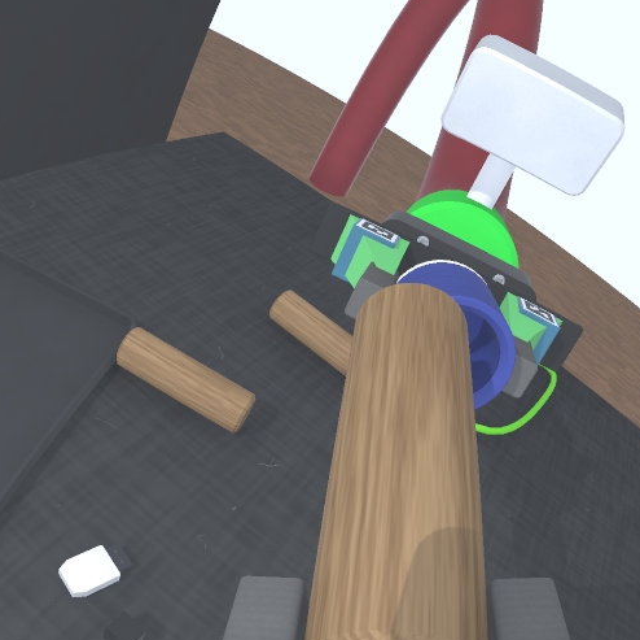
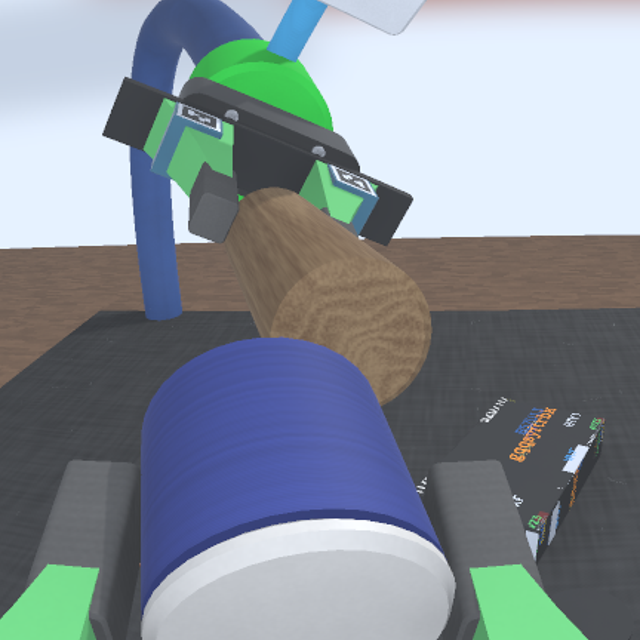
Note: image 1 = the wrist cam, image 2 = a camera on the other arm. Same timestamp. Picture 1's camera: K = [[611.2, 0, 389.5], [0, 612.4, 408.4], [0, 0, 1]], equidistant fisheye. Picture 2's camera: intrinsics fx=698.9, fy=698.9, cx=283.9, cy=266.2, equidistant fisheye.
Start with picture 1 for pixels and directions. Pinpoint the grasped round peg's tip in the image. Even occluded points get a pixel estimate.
(411, 327)

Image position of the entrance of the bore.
(452, 358)

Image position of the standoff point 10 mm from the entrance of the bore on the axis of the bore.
(456, 374)

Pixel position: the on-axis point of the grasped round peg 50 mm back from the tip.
(404, 474)

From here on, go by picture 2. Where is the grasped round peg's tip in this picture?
(356, 343)

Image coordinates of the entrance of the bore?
(262, 437)

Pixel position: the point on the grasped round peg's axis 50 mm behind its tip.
(299, 270)

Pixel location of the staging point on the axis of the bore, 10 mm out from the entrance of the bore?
(254, 398)

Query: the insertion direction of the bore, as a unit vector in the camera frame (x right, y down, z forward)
[0.15, 0.44, -0.88]

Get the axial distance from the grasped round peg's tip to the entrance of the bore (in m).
0.012 m

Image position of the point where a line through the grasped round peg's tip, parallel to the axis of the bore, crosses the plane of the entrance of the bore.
(375, 385)

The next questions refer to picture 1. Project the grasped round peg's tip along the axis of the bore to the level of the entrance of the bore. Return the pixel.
(408, 310)

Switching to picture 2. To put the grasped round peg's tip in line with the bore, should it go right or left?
Left

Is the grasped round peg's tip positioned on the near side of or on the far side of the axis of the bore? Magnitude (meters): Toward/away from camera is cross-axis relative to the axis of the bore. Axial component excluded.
Near side, 0.003 m

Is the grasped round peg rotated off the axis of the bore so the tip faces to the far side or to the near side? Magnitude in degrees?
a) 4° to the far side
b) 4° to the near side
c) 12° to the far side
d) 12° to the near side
d

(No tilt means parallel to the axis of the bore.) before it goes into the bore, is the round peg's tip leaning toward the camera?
yes

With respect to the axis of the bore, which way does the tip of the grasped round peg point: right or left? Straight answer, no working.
Right

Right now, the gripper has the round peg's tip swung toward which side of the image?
Right

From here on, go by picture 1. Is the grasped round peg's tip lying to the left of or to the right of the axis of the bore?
Left

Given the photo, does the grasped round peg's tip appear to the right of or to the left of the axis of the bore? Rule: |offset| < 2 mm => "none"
Left
